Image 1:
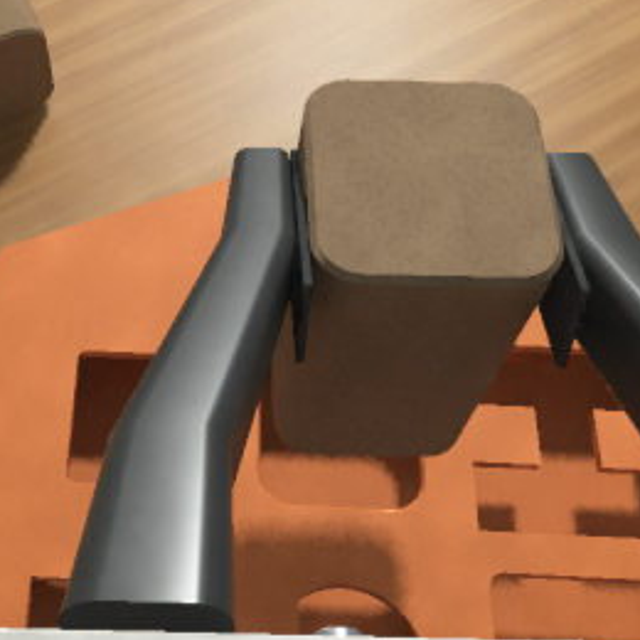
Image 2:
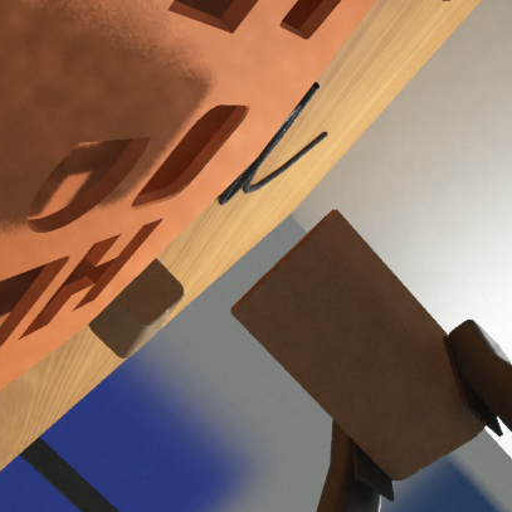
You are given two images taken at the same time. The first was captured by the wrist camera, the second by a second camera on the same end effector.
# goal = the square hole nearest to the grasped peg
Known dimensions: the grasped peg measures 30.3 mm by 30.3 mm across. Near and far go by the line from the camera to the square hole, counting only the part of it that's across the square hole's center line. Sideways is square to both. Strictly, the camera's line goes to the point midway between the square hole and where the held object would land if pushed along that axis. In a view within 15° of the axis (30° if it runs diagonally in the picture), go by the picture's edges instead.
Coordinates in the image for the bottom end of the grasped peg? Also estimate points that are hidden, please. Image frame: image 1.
[361, 369]
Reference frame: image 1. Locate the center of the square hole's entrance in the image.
[339, 426]
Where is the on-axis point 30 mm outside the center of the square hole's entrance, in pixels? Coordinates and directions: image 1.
[360, 365]
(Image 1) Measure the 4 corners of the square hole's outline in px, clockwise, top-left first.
[260, 348], [414, 355], [425, 510], [259, 502]
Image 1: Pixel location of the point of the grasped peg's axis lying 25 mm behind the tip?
[385, 301]
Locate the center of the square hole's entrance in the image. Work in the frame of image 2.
[192, 157]
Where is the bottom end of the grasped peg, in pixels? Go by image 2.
[282, 257]
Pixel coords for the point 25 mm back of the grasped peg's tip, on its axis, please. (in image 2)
[351, 332]
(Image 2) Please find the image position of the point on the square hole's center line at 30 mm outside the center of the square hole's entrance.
[279, 252]
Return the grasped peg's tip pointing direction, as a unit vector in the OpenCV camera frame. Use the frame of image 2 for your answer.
[-0.69, -0.71, -0.17]
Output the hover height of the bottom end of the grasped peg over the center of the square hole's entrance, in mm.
32
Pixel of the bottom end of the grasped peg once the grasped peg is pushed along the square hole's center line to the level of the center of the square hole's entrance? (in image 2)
[190, 157]
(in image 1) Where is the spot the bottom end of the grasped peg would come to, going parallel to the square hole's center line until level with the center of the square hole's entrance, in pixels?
[339, 433]
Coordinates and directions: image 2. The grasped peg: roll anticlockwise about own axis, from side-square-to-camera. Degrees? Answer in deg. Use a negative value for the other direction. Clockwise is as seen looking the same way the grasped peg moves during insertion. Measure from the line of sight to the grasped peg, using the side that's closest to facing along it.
21
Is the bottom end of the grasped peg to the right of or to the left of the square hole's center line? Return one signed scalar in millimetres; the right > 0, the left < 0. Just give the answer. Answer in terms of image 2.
0
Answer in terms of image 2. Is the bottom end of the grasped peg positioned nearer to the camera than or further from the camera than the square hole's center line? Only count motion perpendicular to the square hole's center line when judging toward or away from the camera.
nearer
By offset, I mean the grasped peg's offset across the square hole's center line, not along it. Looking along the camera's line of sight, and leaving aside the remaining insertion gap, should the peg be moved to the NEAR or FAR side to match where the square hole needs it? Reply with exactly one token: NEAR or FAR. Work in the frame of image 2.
FAR
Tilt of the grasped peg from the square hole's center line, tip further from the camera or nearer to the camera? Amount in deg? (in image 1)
1° nearer
